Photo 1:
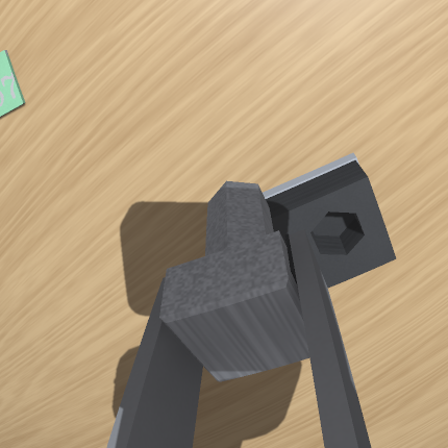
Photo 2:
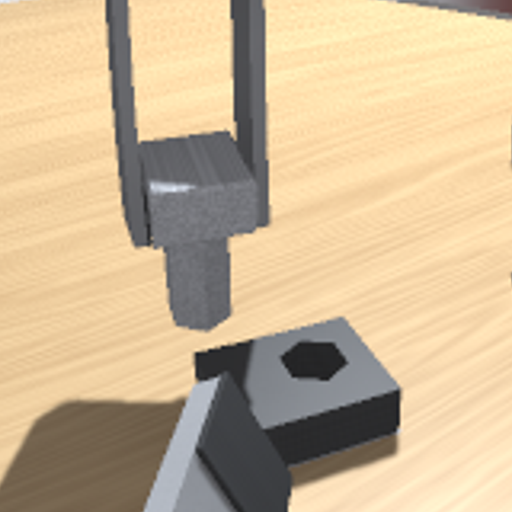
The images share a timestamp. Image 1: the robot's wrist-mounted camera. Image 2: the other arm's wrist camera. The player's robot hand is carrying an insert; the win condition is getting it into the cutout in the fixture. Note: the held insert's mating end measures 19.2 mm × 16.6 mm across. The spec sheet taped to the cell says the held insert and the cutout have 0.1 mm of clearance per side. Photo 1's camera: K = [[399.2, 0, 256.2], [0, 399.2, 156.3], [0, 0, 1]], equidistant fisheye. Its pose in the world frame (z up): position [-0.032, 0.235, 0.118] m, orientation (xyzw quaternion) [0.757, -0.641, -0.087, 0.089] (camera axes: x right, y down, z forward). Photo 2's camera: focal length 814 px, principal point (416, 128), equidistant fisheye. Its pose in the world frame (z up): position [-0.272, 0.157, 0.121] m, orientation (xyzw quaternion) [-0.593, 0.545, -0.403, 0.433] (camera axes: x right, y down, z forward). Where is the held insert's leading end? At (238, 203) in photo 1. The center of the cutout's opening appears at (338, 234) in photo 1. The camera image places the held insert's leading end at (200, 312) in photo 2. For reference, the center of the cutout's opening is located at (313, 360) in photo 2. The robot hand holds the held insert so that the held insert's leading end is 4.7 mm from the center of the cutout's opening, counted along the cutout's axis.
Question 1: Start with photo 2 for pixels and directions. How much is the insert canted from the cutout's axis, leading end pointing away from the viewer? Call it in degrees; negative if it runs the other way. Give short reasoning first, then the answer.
Leading end at (200, 312)
50 mm back along its center line: (192, 169)
If it were straight, that would be at (187, 156)
The difference has a component of 11.1 px toward the viewer
At about 1.63 px/mm, that's 11.1 / 1.63 = 6.8 mm
Its tail end leans asin(6.8 / 50) = 8° that way, so its leading end points away from the viewer
So: 8
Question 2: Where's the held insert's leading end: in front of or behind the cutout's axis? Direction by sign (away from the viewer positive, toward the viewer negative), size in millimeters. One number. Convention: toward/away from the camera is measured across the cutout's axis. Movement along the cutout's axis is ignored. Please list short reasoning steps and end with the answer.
Photo 2: leading end at (200, 312), cutout at (313, 360)
Photo 1: leading end at (238, 203), cutout at (338, 234)
Let g be the gap along the axis, d the offset away from photo 2's camera, and s the offset to the right in photo 2
s ≈ -31.6 mm
In photo 2 it looks 13.6 mm out along the axis: 0.78 g + 0.62 d + 0.06 s = 13.6
In photo 1 it looks -20.1 mm out along the axis: 0.55 g - 0.8 d + 0.24 s = -20.1
Solving: g = 4.8 mm, d = 18.9 mm
So: 18.9
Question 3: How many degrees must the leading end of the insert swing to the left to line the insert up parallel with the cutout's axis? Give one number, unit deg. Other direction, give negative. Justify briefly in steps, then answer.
Leading end at (200, 312)
50 mm back along its center line: (192, 169)
If it were straight, that would be at (187, 156)
The difference has a component of 6.4 px to the right
At about 3.8 px/mm, that's 6.4 / 3.8 = 1.7 mm
Its tail end leans asin(1.7 / 50) = 2° that way, so its leading end points to the left
So: -2
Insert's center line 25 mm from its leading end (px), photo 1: (242, 256)
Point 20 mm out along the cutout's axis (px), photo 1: (351, 267)
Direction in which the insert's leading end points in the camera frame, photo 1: [-0.07, -0.45, 0.89]
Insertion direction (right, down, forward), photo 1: [-0.02, -0.33, 0.94]
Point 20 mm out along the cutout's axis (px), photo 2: (312, 301)
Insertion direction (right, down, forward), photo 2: [-0.05, 0.92, 0.38]
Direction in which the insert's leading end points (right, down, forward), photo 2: [-0.11, 0.86, 0.49]
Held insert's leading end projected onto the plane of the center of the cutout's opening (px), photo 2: (201, 325)
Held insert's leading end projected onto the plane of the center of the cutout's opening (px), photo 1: (238, 197)
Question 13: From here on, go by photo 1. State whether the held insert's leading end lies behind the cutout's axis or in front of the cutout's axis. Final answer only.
In front
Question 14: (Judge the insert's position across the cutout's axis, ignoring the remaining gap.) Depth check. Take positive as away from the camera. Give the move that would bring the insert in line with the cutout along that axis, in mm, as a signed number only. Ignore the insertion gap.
+21.8
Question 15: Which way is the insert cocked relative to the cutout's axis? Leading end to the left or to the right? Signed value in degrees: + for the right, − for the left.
-1
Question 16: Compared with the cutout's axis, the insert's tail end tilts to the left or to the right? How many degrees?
1 deg right
